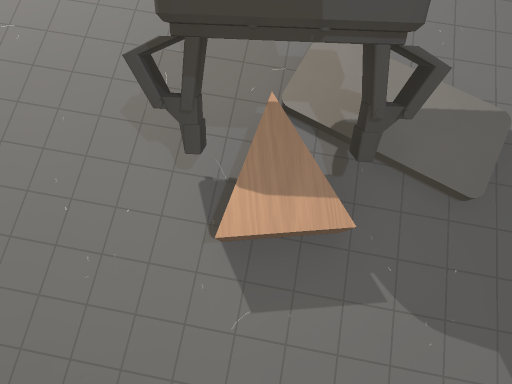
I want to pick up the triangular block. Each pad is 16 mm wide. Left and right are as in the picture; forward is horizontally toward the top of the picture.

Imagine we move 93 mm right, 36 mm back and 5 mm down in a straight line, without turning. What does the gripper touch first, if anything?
The triangular block
